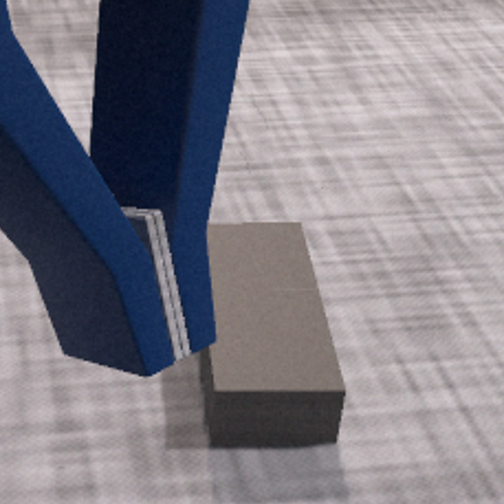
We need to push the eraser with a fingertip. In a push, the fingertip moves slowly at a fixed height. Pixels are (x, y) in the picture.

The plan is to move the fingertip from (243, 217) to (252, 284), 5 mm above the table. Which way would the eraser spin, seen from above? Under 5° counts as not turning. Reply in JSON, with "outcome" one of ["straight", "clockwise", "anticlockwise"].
{"outcome": "straight"}
